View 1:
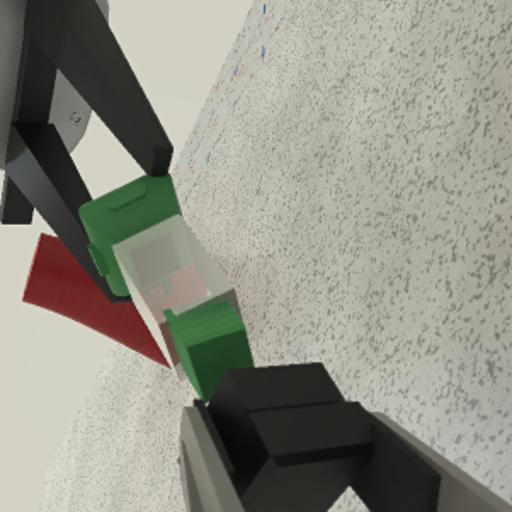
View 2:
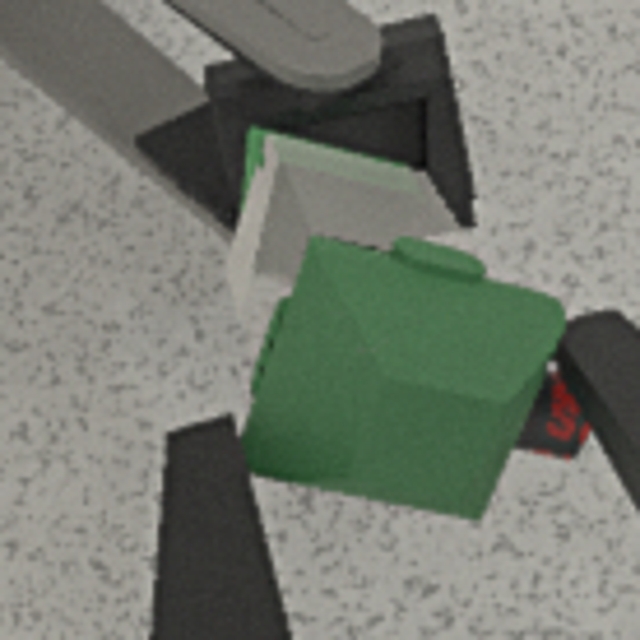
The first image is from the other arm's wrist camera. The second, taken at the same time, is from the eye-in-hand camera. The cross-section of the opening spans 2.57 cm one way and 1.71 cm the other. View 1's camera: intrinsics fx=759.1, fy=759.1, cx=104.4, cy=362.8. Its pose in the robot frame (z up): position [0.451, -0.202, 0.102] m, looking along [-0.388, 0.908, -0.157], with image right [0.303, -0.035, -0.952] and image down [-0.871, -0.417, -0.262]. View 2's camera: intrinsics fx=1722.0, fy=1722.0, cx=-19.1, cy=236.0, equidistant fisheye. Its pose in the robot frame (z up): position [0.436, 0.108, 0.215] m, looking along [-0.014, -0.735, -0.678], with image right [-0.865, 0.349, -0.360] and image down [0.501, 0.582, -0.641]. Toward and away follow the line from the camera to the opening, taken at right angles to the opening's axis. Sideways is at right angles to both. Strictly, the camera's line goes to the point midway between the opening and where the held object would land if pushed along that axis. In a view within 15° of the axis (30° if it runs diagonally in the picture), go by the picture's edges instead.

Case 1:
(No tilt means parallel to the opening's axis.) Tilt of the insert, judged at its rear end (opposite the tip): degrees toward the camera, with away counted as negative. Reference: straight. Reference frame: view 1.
-5.9°
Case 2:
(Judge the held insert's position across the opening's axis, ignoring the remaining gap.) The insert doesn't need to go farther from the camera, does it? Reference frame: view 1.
Yes, it does.
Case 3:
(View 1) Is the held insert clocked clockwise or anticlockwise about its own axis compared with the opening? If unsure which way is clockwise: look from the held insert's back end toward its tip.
clockwise
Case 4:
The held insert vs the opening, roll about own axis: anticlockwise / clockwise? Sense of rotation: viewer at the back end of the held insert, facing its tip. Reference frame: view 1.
clockwise
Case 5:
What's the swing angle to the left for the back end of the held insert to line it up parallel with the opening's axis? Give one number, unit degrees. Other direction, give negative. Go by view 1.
-4.3
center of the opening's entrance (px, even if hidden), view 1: [246, 413]
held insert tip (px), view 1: [223, 363]
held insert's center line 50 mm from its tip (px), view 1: [144, 242]
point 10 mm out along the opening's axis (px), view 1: [228, 379]
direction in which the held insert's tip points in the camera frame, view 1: [0.32, 0.66, -0.68]
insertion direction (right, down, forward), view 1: [0.30, 0.75, -0.59]
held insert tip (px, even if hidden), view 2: [311, 193]
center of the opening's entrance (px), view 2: [349, 176]
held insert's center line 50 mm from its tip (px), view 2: [391, 365]
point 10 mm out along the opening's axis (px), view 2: [355, 205]
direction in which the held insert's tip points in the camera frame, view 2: [0.00, -0.39, 0.92]
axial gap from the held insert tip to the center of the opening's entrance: 10.5 mm
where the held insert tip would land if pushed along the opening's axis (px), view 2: [307, 163]
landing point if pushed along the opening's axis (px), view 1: [242, 399]
